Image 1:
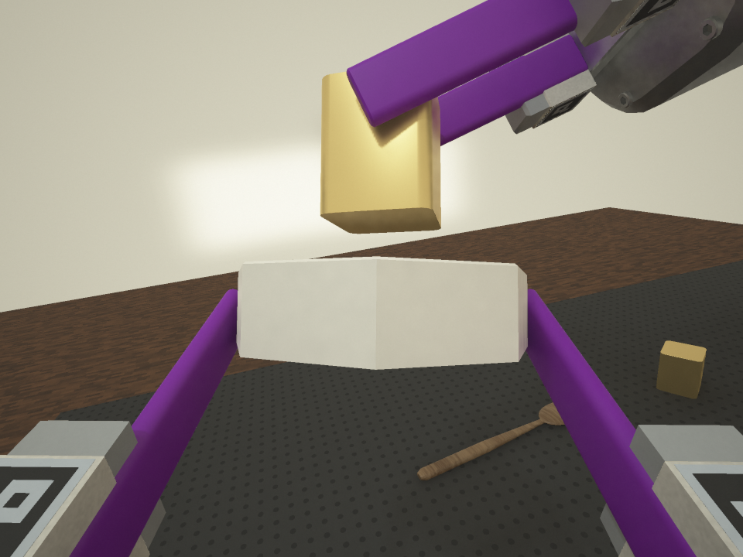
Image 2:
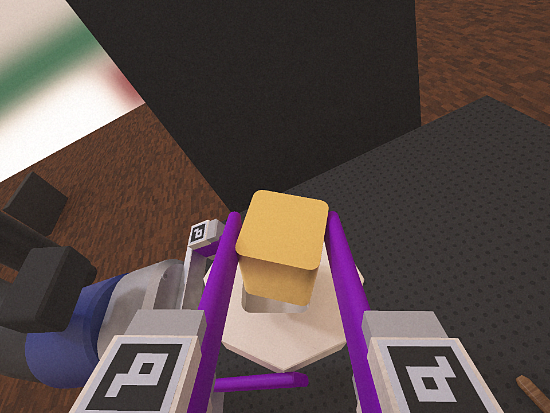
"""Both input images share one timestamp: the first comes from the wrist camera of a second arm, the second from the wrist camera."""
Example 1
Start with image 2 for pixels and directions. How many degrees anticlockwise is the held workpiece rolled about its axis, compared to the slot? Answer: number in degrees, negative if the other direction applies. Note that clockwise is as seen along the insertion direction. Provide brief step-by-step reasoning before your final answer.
Across its leading end, its midline runs from x=251, y=262 to x=314, y=275
Matched to the slot, that would run from x=250, y=268 to x=314, y=269
So it's rolled about 13° clockwise
Answer: -13

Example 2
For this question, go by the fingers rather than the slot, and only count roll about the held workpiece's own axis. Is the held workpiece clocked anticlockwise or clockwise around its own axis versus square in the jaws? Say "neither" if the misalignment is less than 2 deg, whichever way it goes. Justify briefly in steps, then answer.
Across its leading end, its midline runs from x=251, y=262 to x=314, y=275
Square in the fingers, that would run from x=250, y=268 to x=314, y=269
So it's rolled about 13° clockwise
Answer: Clockwise

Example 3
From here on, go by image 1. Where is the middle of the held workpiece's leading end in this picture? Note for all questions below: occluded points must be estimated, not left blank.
x=384, y=222

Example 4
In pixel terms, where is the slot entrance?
x=382, y=270

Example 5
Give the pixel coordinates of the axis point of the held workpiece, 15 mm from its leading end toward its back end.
x=384, y=171

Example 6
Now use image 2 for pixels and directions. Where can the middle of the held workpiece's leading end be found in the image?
x=282, y=269

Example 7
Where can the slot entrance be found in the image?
x=275, y=279

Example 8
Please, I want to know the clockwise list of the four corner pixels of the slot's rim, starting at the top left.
x=245, y=250, x=306, y=250, x=310, y=313, x=240, y=312

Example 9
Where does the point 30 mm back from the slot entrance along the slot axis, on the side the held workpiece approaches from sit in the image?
x=274, y=252

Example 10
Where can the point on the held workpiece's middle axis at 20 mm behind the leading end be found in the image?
x=283, y=248

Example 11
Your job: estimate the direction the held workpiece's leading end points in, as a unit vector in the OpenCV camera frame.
[0.01, 0.59, 0.80]

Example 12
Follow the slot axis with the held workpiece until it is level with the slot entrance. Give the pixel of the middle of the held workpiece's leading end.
x=282, y=280

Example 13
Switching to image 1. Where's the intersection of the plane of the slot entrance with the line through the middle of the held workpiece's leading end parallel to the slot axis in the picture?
x=384, y=271

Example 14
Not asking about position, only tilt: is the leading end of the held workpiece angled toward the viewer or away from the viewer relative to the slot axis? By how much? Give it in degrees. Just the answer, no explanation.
1 deg toward

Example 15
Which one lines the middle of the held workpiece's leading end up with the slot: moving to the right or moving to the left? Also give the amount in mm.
0.5 mm left

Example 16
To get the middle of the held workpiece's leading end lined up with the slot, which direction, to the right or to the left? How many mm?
0.5 mm left
